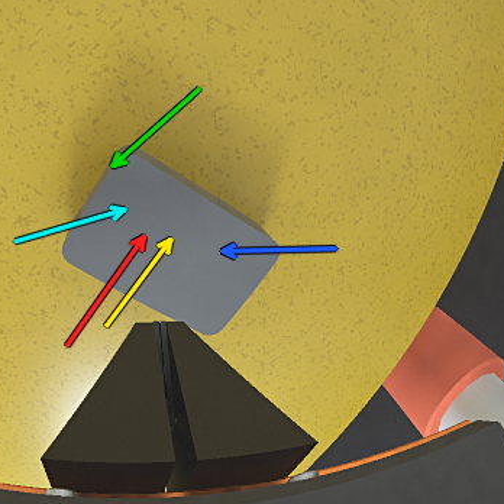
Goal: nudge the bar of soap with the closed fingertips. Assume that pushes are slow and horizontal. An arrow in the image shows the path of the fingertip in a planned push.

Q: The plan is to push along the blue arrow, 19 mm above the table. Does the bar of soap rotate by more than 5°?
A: No
